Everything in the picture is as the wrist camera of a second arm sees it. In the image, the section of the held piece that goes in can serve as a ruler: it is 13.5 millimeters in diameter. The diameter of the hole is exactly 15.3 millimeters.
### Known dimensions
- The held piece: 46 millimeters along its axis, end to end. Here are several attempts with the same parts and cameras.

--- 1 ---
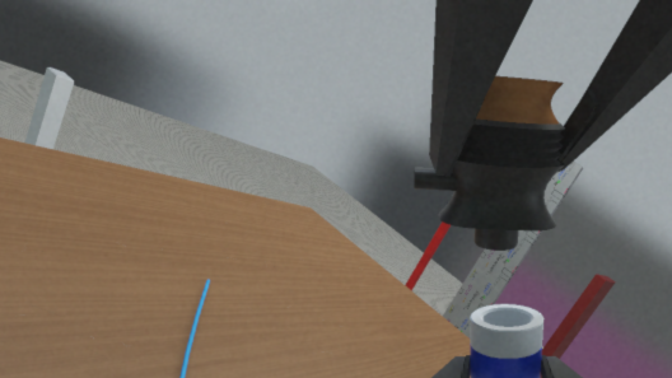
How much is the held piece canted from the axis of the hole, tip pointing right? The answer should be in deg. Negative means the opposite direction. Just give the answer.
-3
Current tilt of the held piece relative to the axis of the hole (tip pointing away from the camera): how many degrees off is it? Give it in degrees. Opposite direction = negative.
+4
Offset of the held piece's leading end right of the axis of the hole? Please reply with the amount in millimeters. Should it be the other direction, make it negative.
-4.1
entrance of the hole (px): (507,316)
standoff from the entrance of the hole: 21.7 mm

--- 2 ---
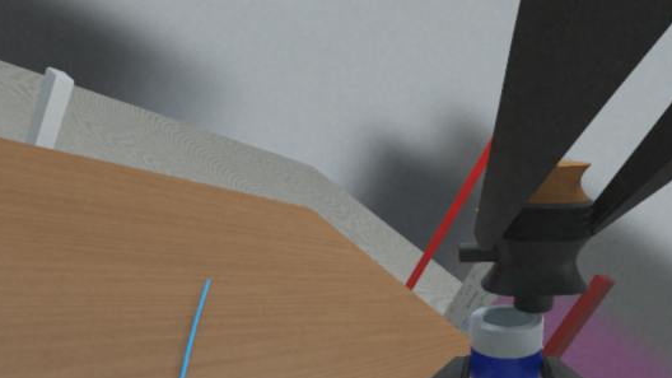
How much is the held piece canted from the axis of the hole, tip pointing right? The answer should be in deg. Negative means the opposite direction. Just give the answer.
0
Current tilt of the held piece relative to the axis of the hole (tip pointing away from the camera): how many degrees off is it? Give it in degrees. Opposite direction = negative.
0
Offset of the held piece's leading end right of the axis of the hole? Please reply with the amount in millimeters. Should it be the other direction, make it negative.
+8.4
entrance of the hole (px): (507,316)
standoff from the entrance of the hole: 0.2 mm

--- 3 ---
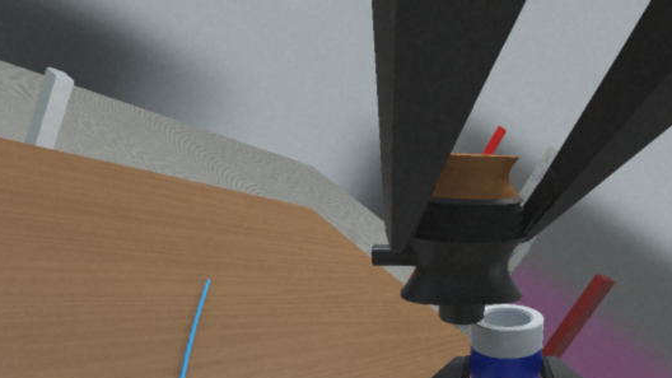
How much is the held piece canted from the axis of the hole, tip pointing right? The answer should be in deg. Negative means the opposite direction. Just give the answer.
-1
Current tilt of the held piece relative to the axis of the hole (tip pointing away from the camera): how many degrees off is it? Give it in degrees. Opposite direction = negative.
-2
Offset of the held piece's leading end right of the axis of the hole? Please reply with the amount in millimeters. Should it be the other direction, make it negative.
-13.8
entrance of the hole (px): (507,316)
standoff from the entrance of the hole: 2.5 mm
